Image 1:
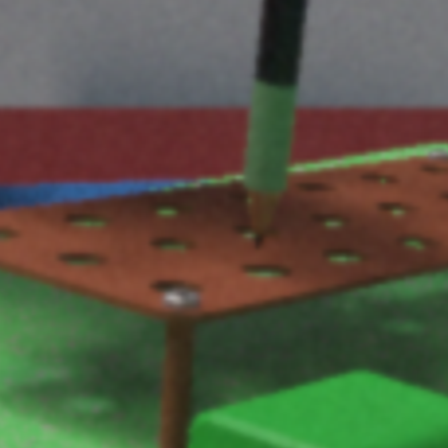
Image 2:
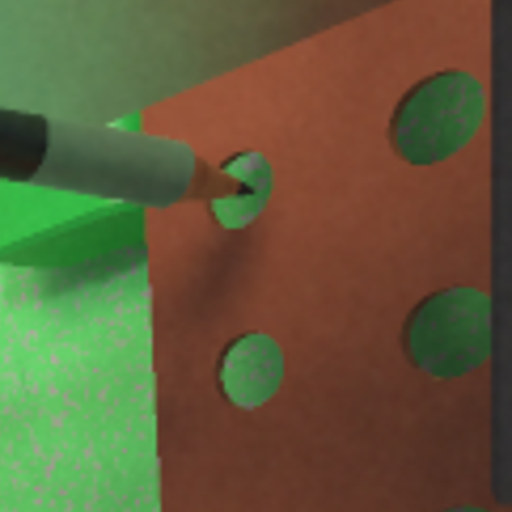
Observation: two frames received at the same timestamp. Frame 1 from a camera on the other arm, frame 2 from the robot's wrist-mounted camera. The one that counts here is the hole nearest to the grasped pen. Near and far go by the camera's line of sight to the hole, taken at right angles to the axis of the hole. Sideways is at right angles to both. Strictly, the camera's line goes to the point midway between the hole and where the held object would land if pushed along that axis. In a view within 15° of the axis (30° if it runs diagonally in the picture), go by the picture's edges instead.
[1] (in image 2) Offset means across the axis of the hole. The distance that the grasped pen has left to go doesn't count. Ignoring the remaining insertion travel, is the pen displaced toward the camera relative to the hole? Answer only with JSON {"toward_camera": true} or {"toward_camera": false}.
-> {"toward_camera": true}

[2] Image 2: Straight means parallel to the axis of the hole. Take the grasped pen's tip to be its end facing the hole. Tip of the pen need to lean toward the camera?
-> No
